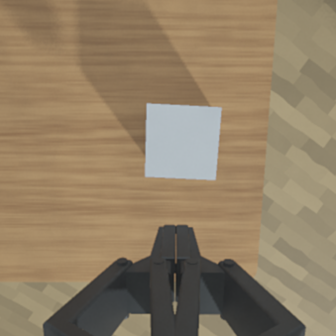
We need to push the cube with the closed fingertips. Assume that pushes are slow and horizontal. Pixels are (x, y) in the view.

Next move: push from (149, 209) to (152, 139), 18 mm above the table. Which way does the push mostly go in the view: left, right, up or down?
up

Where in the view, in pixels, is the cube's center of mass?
(181, 139)

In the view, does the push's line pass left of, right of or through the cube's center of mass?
Left of it

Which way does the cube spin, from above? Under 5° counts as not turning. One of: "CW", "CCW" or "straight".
CW
